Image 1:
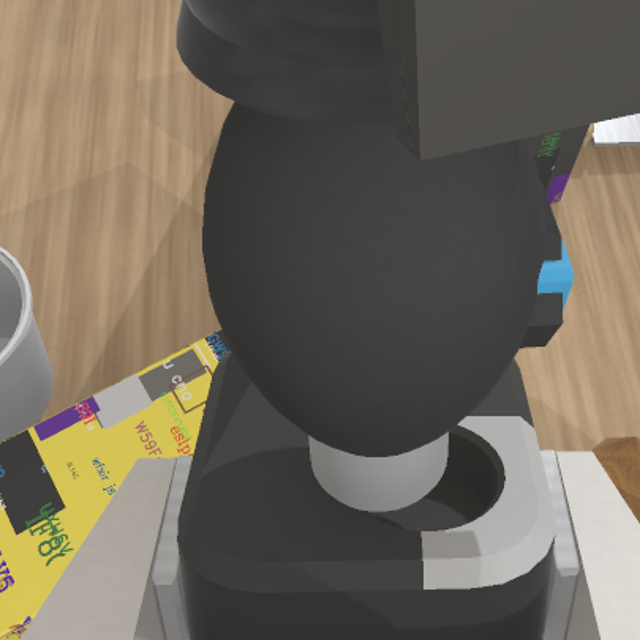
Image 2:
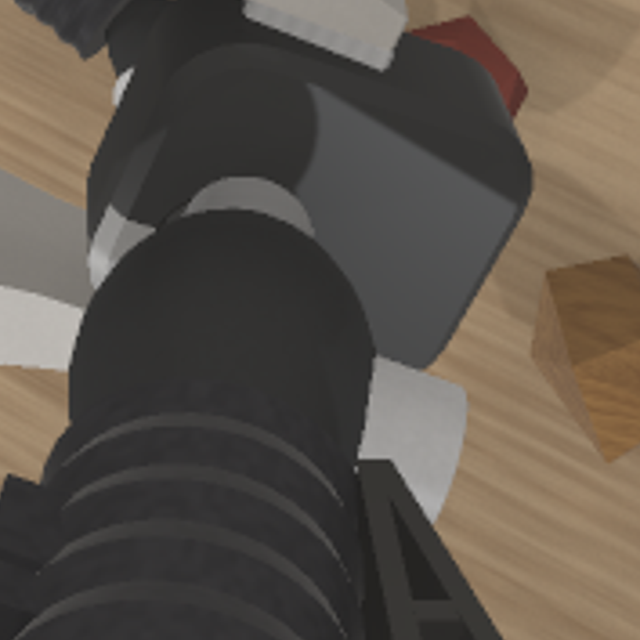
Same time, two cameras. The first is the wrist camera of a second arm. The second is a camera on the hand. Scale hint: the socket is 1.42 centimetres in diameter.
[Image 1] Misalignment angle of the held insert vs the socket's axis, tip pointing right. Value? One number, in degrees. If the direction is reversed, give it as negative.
0
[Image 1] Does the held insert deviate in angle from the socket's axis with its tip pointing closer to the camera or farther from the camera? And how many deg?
11° farther
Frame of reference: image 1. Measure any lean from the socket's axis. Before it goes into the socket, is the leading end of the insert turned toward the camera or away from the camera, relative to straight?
away
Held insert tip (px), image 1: (379, 456)
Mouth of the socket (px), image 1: (424, 471)
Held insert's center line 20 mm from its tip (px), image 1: (376, 303)
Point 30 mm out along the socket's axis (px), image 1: (434, 188)
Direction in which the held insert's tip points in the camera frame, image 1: [-0.01, 0.78, 0.63]
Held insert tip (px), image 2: (246, 232)
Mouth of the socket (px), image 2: (224, 256)
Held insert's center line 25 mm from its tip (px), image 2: (224, 372)
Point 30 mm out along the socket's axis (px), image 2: (253, 456)
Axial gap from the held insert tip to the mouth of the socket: 2 mm
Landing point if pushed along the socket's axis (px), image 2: (245, 223)
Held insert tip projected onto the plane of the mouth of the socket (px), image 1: (379, 468)
